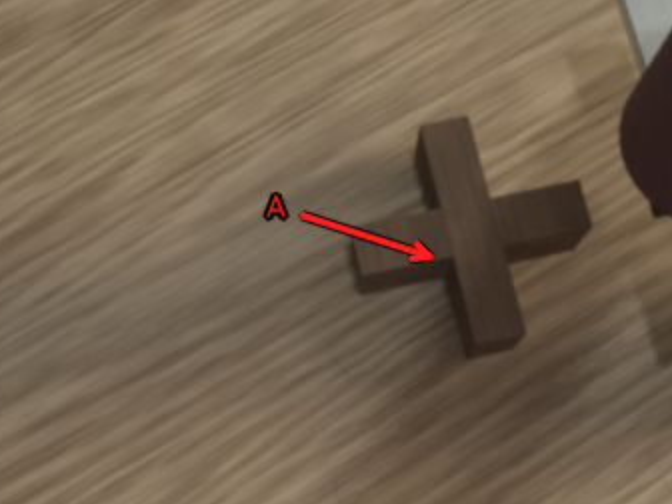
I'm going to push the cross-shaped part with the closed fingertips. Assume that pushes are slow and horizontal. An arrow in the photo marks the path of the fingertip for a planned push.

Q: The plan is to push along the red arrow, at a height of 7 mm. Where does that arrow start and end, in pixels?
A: From [303, 215] to [429, 256]

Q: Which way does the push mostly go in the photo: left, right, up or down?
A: right

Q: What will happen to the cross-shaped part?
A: It slides, and turns counterclockwise by about 25° (seen from above).
